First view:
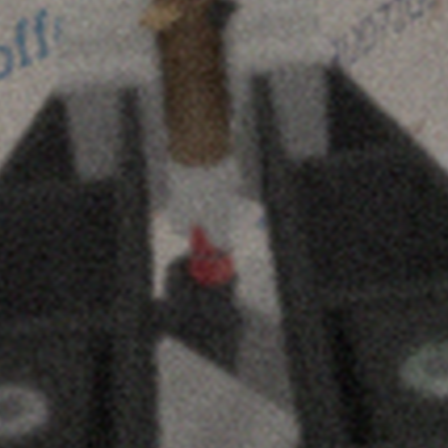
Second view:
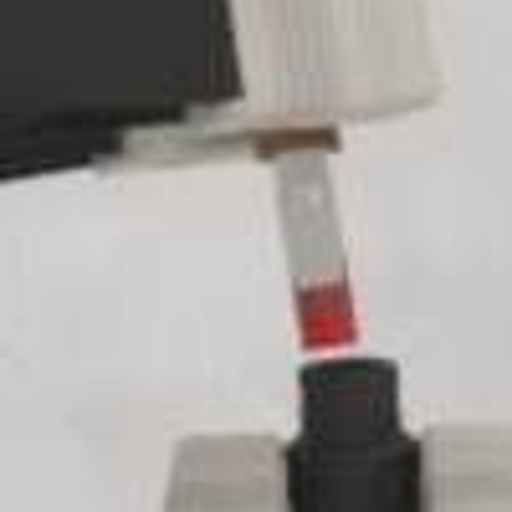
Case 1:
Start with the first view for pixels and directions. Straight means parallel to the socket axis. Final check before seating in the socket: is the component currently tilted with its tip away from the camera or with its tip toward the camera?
It is tilted with its tip 2° away from the camera.

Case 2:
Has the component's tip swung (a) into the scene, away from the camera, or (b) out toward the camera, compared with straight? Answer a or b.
a

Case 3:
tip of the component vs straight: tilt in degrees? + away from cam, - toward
+2°

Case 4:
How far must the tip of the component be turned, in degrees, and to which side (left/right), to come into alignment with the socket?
10 degrees, left

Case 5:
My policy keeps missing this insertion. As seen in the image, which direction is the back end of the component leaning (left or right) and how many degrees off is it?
Left, 10 degrees

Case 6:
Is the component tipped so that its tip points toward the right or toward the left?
Its tip points toward the right.

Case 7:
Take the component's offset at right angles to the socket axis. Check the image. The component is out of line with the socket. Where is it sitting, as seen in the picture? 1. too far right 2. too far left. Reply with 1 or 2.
1

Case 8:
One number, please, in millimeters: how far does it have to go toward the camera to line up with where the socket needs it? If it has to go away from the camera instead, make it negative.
-2.1 mm

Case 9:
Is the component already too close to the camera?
Yes
